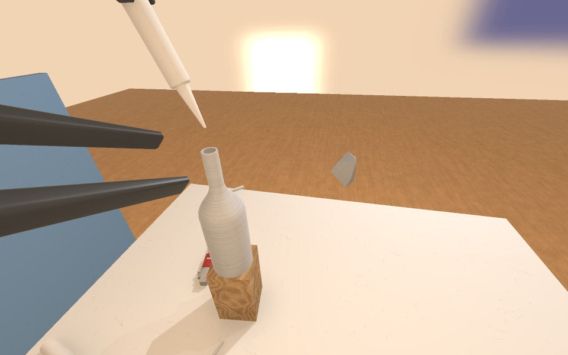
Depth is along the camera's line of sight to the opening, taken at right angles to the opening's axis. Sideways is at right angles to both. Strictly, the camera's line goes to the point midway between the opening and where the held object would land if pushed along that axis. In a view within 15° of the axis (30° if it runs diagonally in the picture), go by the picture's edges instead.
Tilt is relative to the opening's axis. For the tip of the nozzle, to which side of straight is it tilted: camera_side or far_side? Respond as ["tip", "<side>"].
["tip", "camera_side"]
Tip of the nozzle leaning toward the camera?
Yes
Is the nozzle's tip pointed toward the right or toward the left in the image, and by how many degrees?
Toward the right, 17°
